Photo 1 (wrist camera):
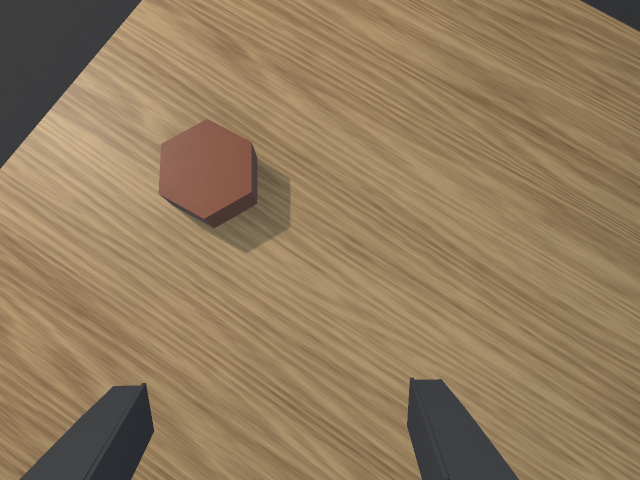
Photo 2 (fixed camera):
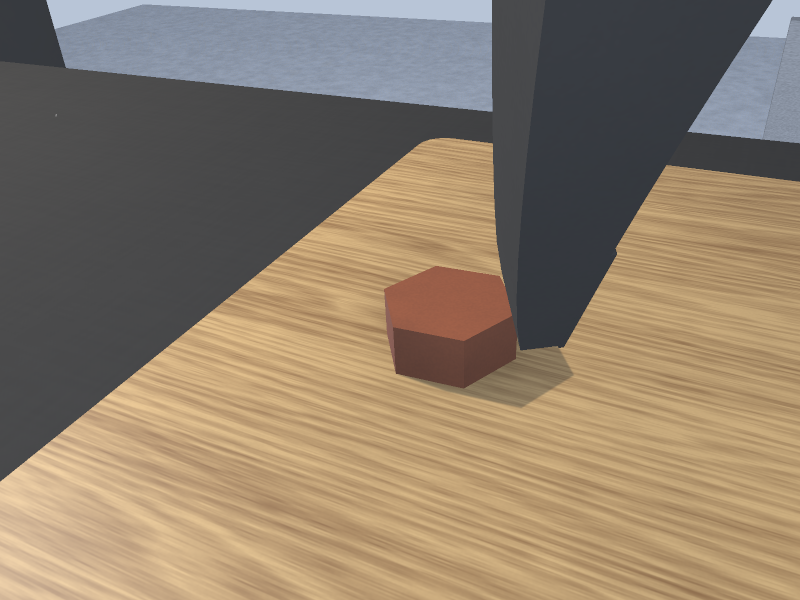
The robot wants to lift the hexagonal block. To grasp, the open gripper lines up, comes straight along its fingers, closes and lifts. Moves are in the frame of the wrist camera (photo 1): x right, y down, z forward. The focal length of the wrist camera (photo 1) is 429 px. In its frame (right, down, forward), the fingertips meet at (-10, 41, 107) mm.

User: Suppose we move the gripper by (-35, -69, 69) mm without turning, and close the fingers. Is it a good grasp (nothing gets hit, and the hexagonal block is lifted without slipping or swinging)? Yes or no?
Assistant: Yes

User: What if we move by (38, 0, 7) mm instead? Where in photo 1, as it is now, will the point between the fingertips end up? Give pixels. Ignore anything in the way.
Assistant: (425, 394)

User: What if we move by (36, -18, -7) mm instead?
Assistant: (430, 336)

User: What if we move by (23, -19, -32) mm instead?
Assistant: (393, 367)
